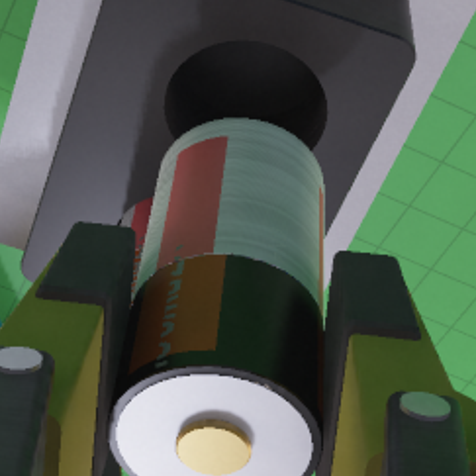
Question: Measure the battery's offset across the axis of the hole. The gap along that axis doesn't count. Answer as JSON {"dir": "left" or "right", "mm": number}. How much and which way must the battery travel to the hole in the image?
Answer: {"dir": "left", "mm": 1}
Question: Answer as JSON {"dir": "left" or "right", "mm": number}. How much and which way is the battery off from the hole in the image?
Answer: {"dir": "right", "mm": 1}
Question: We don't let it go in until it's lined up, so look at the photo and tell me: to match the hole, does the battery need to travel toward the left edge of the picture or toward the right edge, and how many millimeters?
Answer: Toward the left edge, 1 mm
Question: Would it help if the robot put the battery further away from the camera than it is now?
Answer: No
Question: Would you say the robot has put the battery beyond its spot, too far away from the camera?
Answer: Yes
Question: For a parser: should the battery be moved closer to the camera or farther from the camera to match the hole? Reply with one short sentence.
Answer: It should be moved closer to the camera.
